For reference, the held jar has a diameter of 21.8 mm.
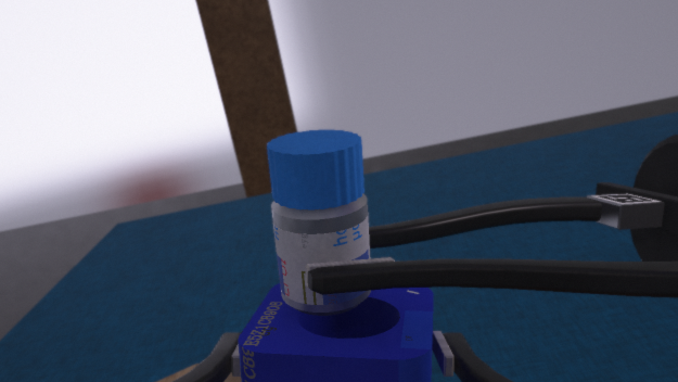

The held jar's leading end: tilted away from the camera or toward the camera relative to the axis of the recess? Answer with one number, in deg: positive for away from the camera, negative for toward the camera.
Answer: +6
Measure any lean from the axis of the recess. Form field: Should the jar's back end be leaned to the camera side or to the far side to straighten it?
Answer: The back end should be leaned 6° to the far side.
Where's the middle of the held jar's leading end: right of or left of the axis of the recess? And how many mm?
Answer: Left, 5.1 mm
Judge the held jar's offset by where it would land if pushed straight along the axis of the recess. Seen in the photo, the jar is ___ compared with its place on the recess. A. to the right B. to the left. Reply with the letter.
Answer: B
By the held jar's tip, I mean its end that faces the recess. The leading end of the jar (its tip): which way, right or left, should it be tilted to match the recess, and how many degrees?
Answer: Left, 2°
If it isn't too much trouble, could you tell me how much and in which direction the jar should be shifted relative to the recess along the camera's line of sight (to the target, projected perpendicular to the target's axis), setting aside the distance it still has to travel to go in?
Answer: 3.5 mm toward the camera
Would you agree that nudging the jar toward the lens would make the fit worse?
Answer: No
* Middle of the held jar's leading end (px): (327, 296)
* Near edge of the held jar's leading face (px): (327, 315)
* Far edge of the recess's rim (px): (347, 295)
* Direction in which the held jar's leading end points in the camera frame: [0.06, 0.91, 0.42]
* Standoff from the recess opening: 3.5 mm
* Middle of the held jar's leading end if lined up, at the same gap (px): (348, 302)
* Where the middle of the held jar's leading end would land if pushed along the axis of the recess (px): (327, 310)
